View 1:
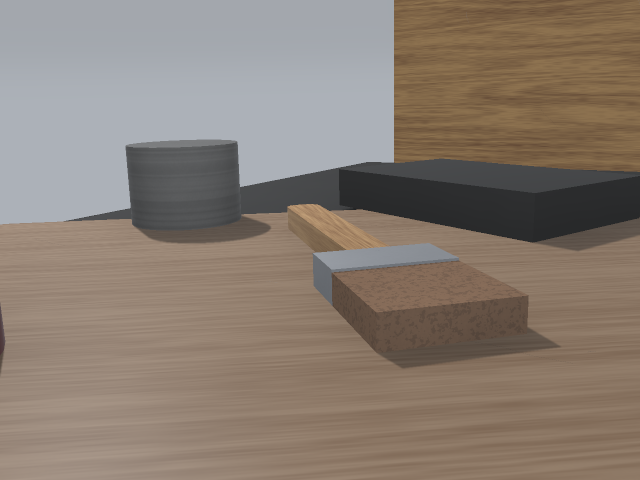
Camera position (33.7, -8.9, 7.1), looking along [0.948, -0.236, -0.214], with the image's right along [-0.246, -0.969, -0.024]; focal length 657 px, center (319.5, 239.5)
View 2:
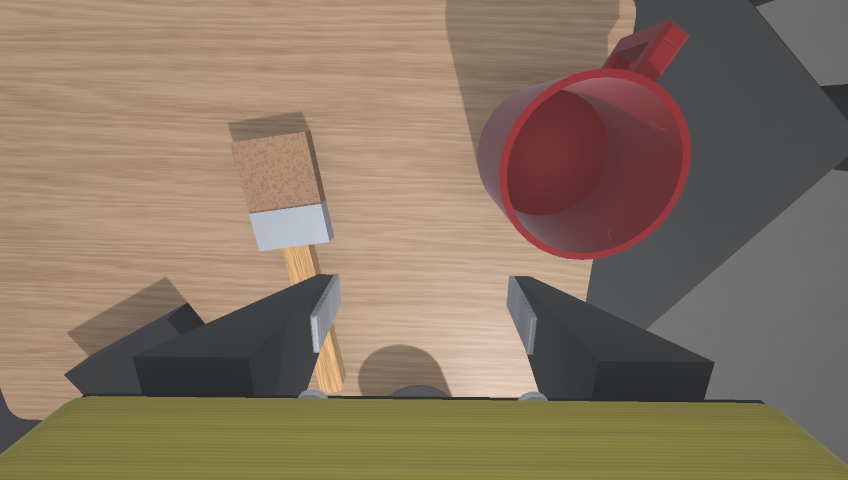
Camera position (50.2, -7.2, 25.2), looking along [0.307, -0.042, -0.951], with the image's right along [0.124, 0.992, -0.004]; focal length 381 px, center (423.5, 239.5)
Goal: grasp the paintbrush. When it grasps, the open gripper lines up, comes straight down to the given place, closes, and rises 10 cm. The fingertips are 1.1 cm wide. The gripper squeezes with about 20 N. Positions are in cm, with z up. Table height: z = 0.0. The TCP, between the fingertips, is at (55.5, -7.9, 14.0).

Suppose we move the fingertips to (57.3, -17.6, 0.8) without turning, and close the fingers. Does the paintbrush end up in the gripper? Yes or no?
No
